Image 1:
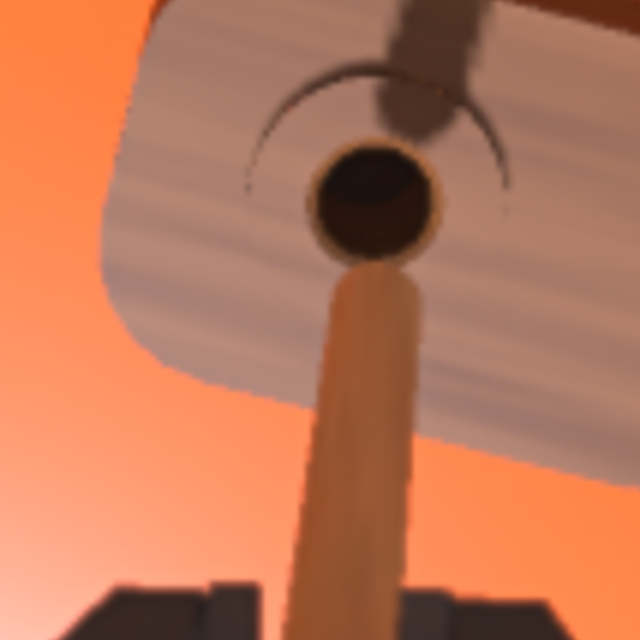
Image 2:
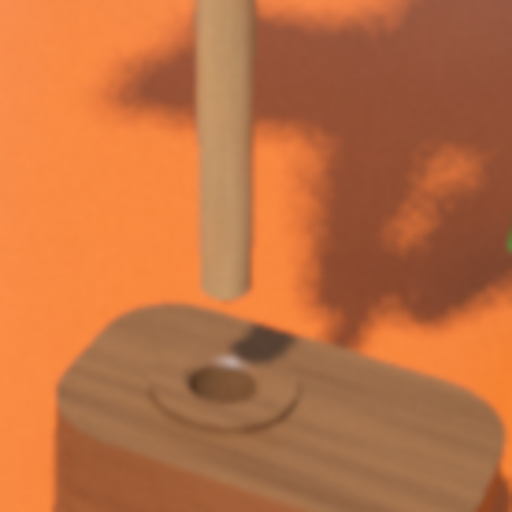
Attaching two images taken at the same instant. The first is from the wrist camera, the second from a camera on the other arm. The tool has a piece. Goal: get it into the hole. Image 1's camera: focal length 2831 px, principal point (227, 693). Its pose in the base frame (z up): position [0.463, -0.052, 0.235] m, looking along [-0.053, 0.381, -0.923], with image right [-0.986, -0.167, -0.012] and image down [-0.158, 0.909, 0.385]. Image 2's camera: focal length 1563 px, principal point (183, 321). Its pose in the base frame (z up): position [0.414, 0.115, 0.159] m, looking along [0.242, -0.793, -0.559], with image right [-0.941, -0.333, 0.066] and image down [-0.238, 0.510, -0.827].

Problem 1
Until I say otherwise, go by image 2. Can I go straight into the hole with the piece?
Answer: Not yet. Swing the piece's tail end 5° right and 5° away from the camera, pivoting on its leading end. Shift the piece 0.0027 m away from the camera. Then slide it straight in.

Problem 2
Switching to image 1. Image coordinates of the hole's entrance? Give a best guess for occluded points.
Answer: (375, 205)

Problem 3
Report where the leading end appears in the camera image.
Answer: (376, 301)

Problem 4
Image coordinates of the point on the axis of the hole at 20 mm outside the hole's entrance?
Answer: (388, 285)

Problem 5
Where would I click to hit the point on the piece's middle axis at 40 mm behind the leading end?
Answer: (345, 598)

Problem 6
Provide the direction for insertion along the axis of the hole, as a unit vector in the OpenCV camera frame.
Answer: [0.01, -0.38, 0.92]

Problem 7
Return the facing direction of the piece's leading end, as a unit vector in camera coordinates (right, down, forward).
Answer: [0.08, -0.46, 0.88]

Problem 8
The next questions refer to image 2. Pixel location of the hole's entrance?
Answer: (223, 380)

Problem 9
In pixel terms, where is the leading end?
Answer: (226, 289)

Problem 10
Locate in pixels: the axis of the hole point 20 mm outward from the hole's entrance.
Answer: (239, 217)

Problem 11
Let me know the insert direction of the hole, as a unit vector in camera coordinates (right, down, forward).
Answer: [-0.07, 0.83, 0.56]

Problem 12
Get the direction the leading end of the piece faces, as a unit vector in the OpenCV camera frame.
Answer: [0.02, 0.78, 0.62]

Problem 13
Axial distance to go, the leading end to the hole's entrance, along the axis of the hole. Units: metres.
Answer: 0.0131 m

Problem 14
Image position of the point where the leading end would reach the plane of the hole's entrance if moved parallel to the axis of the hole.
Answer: (216, 394)

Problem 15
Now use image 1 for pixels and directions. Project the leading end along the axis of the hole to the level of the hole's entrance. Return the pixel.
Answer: (369, 248)

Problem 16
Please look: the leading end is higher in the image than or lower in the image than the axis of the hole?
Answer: Lower
